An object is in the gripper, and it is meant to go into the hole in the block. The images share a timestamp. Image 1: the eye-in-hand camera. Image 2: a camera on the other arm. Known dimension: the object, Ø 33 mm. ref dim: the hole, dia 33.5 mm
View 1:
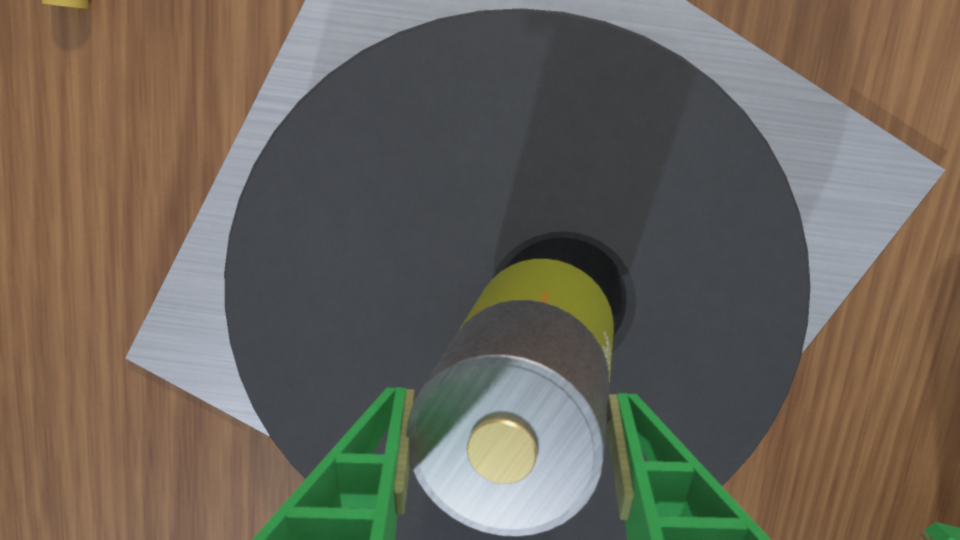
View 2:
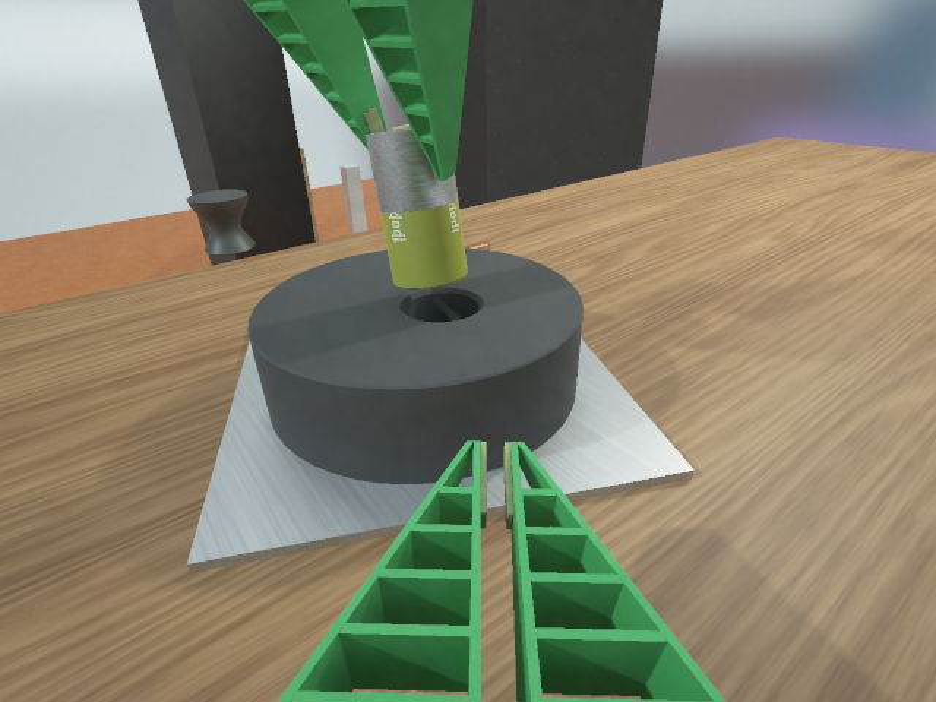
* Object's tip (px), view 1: (543, 325)
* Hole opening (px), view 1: (561, 303)
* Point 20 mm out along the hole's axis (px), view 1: (566, 331)
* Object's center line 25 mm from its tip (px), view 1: (530, 365)
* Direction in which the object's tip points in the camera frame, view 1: [0.19, -0.27, 0.95]
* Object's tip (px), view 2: (430, 277)
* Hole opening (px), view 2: (442, 303)
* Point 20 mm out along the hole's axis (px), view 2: (439, 261)
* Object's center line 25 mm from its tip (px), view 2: (421, 220)
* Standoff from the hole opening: 11.6 mm
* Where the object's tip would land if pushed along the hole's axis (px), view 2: (432, 301)
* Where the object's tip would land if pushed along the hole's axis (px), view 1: (541, 309)

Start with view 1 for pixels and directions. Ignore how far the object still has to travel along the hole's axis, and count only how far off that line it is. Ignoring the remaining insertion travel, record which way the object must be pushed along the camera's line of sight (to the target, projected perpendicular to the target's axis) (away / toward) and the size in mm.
Toward, 0.7 mm

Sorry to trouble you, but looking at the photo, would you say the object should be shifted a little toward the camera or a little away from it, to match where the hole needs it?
toward

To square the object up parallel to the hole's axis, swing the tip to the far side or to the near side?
Near side

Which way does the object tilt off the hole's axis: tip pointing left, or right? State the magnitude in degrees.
8° right

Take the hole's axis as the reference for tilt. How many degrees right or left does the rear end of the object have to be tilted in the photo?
8° right.

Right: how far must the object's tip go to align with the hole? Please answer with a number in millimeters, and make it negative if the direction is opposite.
5.1

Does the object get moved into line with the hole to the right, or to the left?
right

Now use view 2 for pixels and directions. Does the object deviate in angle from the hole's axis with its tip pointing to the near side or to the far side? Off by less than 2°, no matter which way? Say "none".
Near side

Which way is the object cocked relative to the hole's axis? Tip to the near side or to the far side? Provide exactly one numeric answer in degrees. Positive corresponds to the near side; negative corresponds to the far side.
7
